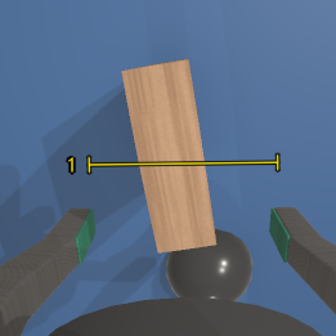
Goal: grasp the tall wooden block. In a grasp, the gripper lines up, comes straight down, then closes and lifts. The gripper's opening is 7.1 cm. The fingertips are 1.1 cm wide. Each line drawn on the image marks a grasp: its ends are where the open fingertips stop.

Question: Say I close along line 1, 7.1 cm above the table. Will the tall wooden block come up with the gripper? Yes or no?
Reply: Yes
